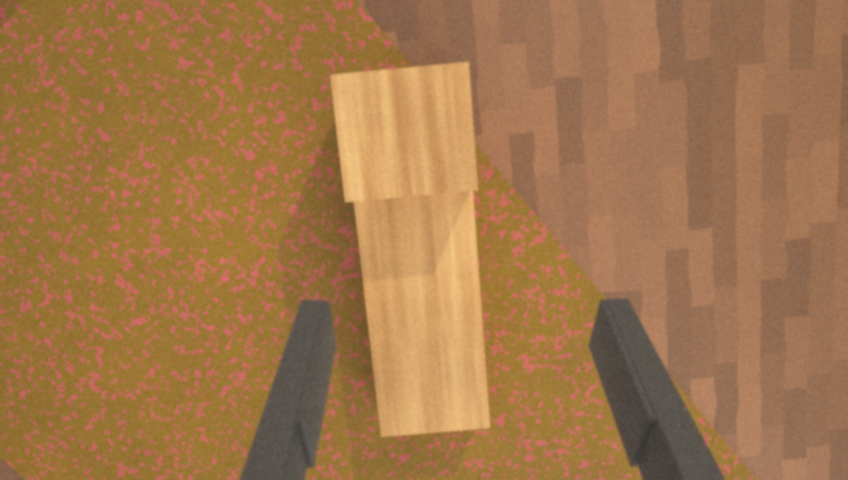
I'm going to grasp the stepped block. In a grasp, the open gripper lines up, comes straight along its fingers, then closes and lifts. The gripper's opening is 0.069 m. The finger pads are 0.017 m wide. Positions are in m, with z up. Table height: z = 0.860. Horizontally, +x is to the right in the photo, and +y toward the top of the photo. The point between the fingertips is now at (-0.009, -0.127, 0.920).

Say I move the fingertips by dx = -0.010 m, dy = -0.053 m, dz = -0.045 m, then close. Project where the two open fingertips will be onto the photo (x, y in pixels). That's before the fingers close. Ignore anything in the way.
(333, 420) and (520, 420)

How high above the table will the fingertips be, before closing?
0.015 m

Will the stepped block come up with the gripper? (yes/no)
yes
